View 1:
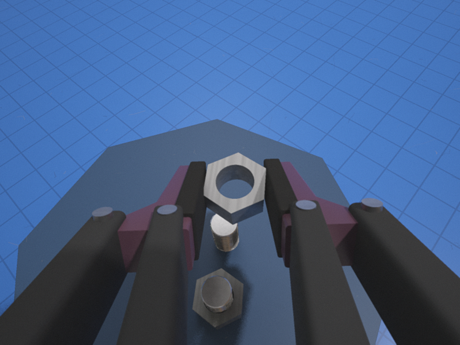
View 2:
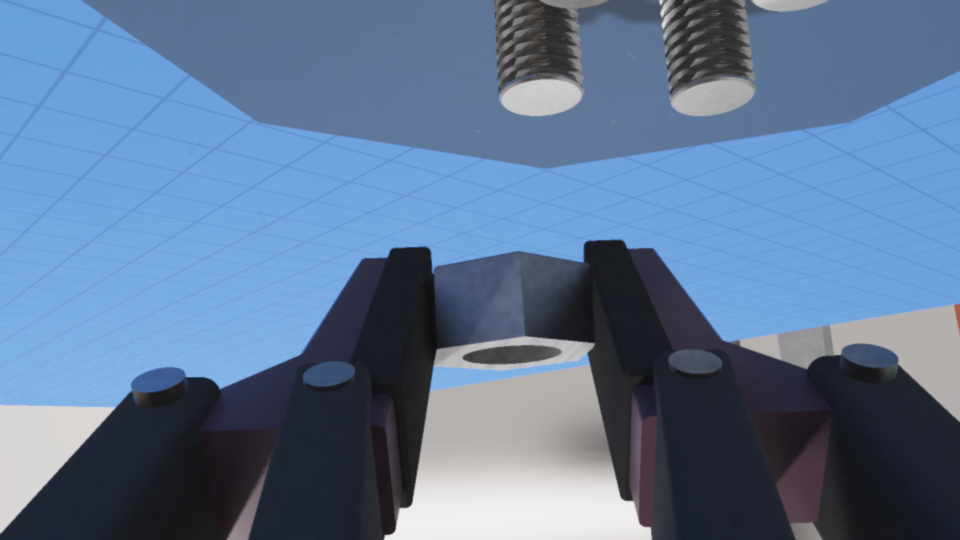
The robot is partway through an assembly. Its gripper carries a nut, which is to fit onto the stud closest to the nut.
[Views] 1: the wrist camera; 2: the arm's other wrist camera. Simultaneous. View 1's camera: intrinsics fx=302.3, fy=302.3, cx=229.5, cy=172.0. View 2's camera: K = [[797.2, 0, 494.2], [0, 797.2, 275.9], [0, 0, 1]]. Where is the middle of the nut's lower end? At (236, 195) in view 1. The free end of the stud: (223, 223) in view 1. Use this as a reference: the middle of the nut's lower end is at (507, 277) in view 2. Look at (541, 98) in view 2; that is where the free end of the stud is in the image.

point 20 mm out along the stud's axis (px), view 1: (220, 201)
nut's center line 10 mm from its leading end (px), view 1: (234, 181)
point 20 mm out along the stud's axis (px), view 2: (550, 239)
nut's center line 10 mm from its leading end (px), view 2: (512, 353)
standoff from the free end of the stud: 0.0248 m
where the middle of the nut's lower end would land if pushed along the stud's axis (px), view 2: (498, 99)
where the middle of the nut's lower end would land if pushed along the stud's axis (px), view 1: (237, 223)
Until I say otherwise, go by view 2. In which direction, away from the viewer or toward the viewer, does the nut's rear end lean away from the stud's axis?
toward
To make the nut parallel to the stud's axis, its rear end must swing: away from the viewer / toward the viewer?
away
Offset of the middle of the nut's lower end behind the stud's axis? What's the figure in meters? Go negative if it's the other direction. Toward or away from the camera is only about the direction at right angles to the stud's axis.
-0.0004
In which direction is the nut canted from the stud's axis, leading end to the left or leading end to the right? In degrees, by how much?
1° left
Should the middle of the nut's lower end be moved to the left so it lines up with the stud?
no
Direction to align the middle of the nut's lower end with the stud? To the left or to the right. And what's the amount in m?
0.0058 m right
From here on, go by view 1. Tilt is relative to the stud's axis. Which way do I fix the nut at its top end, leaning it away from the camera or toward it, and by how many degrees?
Away from the camera, 2°
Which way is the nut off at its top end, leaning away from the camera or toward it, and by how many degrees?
Toward the camera, 2°
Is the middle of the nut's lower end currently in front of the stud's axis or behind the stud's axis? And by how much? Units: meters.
0.0007 m in front
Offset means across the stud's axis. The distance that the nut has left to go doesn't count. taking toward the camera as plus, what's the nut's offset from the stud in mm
+0.7 mm
